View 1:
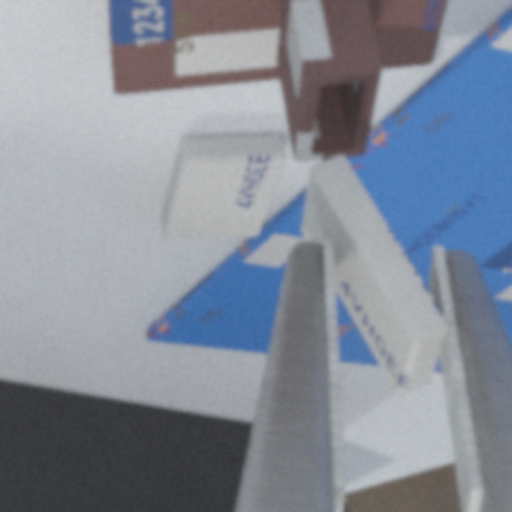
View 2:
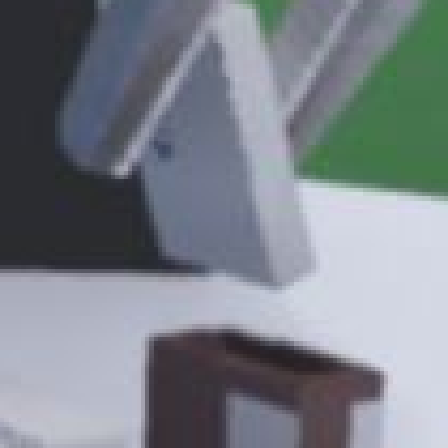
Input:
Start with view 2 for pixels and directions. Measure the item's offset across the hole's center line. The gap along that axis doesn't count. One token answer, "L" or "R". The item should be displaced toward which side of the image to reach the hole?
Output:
R
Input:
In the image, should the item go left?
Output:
No
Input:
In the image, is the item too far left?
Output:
Yes
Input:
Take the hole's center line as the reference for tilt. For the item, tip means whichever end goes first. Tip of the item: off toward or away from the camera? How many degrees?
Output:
Away, 13°
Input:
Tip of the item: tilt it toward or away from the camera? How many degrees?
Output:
Toward, 13°
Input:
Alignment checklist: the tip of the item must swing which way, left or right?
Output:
left
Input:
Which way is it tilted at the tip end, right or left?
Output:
right
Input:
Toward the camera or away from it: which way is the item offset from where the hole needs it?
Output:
Away
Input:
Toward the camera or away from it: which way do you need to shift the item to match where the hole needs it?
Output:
Toward
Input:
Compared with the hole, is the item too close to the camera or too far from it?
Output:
Too far
